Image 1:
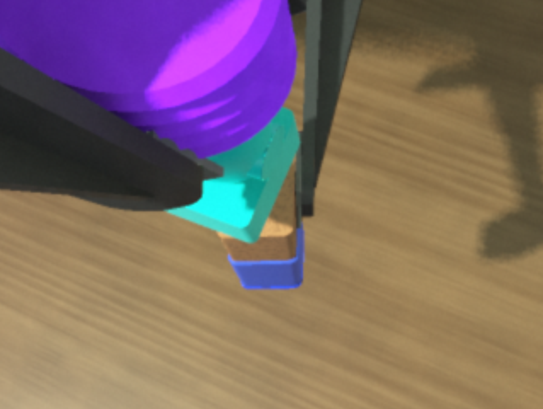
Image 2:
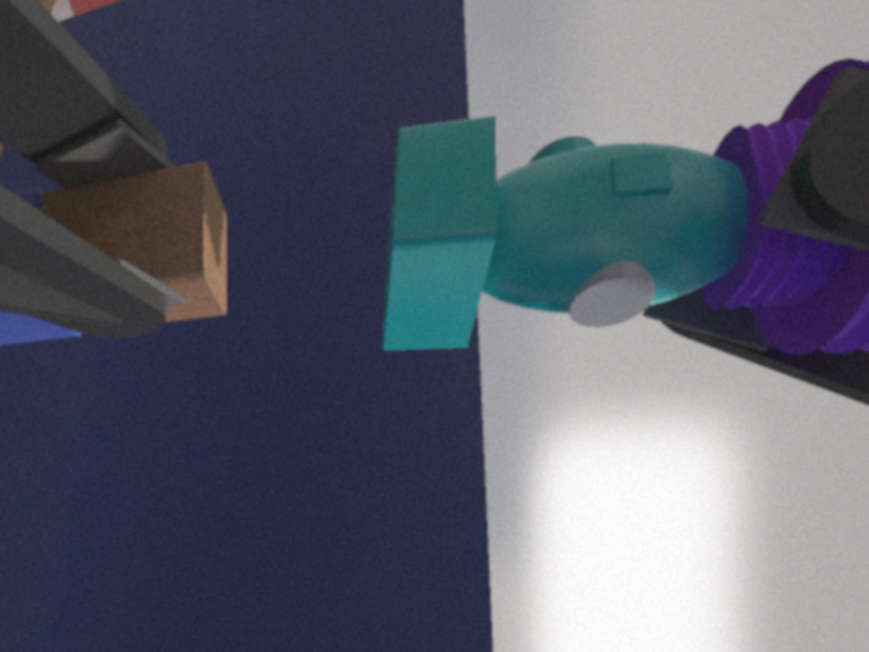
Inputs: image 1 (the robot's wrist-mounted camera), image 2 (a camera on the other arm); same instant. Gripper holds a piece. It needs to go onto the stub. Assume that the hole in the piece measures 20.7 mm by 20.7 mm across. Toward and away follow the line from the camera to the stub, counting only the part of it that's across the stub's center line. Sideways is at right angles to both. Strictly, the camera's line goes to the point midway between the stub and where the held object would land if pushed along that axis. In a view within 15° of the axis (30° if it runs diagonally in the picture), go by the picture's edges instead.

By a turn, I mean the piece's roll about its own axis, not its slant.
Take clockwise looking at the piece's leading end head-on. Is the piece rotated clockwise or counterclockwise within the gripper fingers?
Counterclockwise
